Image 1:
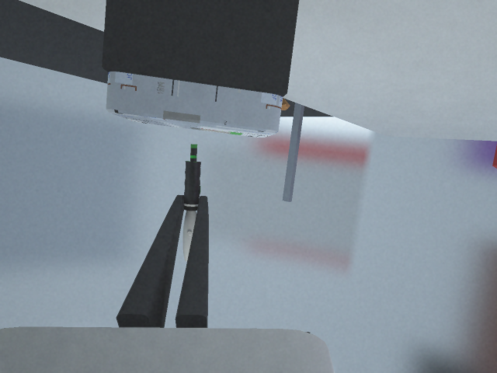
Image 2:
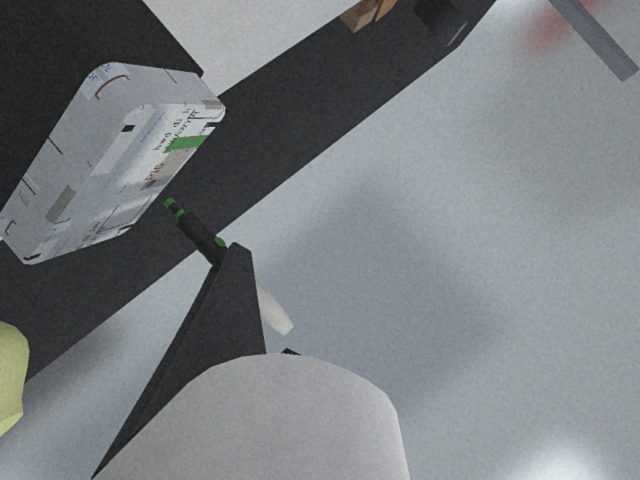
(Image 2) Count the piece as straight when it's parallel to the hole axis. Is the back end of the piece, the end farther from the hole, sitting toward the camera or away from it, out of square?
Toward the camera
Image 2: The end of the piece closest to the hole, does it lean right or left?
It leans left.
